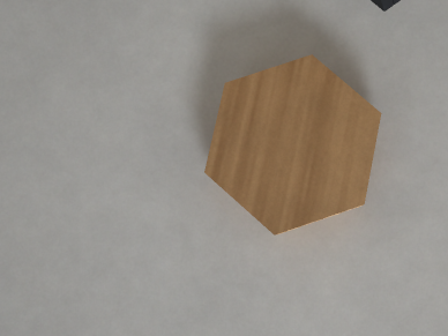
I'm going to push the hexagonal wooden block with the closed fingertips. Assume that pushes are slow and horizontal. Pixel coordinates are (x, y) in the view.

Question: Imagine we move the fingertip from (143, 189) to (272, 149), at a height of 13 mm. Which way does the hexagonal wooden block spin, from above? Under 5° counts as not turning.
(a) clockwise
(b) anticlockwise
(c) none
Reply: c
